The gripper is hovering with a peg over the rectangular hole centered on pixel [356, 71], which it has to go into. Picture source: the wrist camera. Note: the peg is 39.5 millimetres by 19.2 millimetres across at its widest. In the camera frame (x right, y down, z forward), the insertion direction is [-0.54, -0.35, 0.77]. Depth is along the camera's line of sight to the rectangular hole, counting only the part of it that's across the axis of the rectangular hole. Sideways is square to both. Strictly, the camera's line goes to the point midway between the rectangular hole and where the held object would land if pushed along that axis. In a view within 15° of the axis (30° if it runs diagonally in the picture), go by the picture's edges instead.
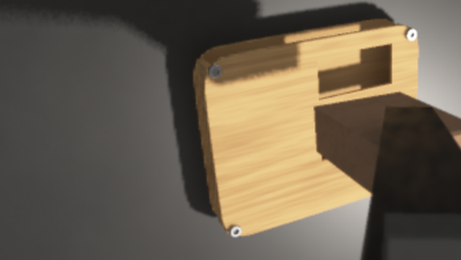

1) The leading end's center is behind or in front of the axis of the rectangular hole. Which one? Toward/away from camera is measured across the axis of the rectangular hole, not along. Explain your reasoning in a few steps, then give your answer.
Leading end at [357, 120], rectangular hole at [356, 71]
Gap along the axis ≈ 37.7 mm
Pushed straight in, it lands at [316, 93]
Its miss has a component of 23.6 px toward the viewer
Scale that way ≈ 1.75 px/mm
Offset = 23.6 / 1.75 = 13.5 mm
Answer: in front
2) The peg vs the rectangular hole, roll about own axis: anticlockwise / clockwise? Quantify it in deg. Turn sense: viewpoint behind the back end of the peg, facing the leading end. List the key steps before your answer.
Across its leading end, its midline runs from [357, 100] to [358, 139]
Matched to the rectangular hole, that would run from [356, 100] to [358, 139]
So it's rolled about 2° clockwise
Answer: clockwise, 2°
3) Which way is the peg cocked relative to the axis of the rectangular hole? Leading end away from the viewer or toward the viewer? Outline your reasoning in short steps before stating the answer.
If it were straight, the peg would be seen about 38° from end-on
It's seen about 32° from end-on
Its back end leans 38 - 32 = 6° toward the viewer, so its leading end points away from the viewer
Answer: away
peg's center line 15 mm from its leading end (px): [374, 130]
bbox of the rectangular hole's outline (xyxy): [317, 43, 392, 100]
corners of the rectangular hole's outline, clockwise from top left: [317, 57], [392, 43], [392, 83], [319, 100]
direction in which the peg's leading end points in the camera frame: [-0.48, -0.28, 0.83]
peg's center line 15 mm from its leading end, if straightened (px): [377, 132]
